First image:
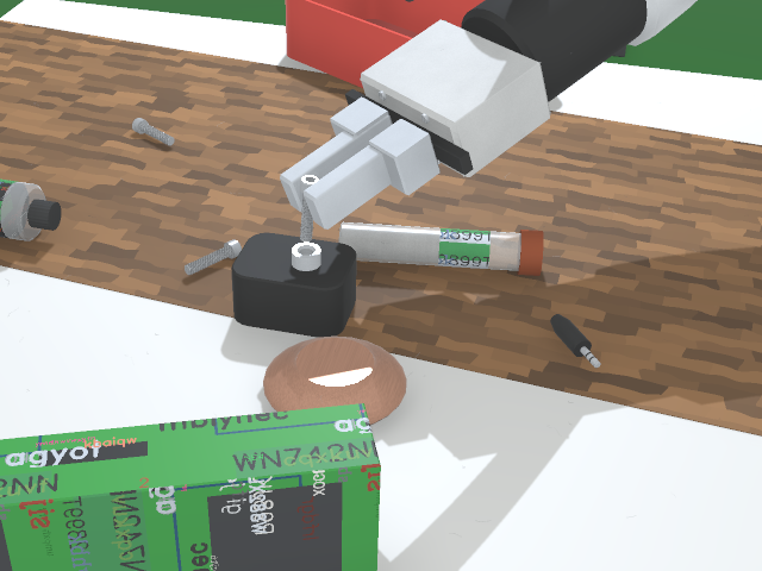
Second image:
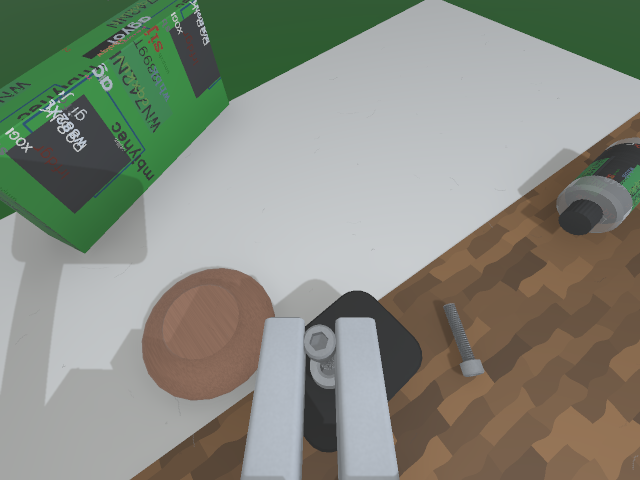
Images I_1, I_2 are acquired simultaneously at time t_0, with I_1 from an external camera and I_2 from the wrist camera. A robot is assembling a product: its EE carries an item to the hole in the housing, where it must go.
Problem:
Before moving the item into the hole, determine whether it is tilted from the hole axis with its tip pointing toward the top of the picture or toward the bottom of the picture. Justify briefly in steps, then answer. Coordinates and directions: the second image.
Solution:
Tip at (328, 361)
30 mm back along its center line: (320, 343)
If it were straight, that would be at (326, 339)
The difference has a component of 4.6 px toward the bottom of the picture
At about 3.59 px/mm, that's 4.6 / 3.59 = 1.3 mm
Its top leans asin(1.3 / 30) = 2° that way, so its tip points toward the top of the picture
Answer: up
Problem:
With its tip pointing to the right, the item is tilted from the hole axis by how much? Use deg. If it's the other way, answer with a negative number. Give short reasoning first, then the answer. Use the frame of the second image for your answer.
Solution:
Tip at (328, 361)
30 mm back along its center line: (320, 343)
If it were straight, that would be at (326, 339)
The difference has a component of 6.3 px to the left
At about 3.54 px/mm, that's 6.3 / 3.54 = 1.8 mm
Its top leans asin(1.8 / 30) = 3° that way, so its tip points to the right
Answer: 3
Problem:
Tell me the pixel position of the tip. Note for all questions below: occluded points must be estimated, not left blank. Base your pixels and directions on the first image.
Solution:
(306, 238)
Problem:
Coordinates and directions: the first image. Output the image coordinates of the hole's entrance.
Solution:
(306, 250)
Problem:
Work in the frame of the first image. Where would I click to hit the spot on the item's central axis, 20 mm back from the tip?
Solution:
(308, 204)
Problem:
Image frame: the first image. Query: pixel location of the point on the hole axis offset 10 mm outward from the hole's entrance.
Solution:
(305, 232)
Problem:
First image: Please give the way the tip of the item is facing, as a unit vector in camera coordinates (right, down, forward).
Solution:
[-0.10, 0.81, 0.58]
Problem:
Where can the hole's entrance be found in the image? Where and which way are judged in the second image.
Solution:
(328, 365)
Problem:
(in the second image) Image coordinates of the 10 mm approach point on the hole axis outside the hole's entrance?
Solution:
(328, 359)
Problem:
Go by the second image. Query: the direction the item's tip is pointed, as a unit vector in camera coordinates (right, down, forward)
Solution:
[0.10, 0.49, 0.87]
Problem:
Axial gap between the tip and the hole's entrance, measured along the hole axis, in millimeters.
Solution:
6.6 mm
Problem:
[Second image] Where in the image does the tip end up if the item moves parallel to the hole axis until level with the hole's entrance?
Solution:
(328, 365)
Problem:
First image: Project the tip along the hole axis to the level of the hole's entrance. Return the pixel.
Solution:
(306, 250)
